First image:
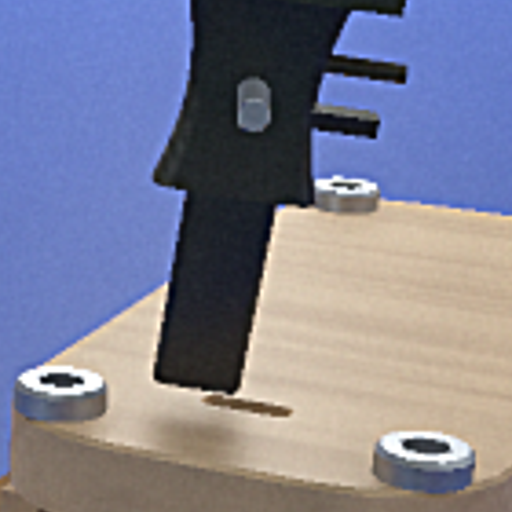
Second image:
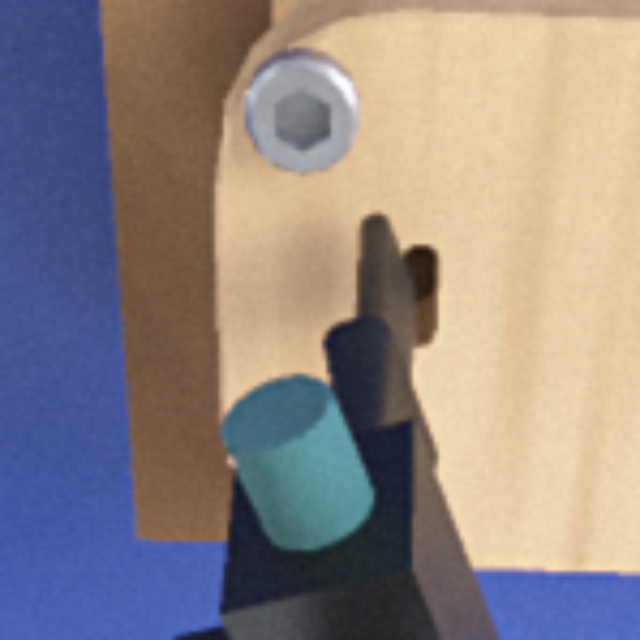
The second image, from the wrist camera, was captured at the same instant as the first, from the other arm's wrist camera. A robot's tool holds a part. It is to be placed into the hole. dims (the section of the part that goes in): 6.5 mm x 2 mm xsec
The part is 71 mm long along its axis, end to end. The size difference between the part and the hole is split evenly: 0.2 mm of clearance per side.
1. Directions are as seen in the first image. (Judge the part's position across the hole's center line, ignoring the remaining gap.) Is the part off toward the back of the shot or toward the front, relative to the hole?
Toward the front
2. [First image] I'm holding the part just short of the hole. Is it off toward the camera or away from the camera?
It's off toward the camera.
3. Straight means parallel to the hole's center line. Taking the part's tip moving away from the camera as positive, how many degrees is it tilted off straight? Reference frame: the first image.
3°
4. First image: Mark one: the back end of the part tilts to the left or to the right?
right
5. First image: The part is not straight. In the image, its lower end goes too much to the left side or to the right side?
left
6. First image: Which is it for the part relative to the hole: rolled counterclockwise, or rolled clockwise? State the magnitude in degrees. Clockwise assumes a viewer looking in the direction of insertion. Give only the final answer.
counterclockwise, 20°
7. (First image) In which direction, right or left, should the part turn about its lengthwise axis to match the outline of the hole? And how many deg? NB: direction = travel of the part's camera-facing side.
left, 20°
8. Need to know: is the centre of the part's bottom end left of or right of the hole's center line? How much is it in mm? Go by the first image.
left, 3.9 mm
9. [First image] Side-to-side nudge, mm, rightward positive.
3.9 mm
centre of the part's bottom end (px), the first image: (195, 384)
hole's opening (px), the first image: (247, 405)
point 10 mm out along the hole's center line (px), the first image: (259, 273)
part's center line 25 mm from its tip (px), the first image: (261, 41)
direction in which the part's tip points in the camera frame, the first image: [-0.12, 0.86, 0.49]
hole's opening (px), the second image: (419, 296)
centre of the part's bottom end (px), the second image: (387, 257)
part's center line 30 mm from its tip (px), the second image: (376, 578)
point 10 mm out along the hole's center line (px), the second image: (421, 376)
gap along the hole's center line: 1.7 mm
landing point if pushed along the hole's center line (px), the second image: (387, 244)
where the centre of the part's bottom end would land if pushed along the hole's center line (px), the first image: (193, 406)
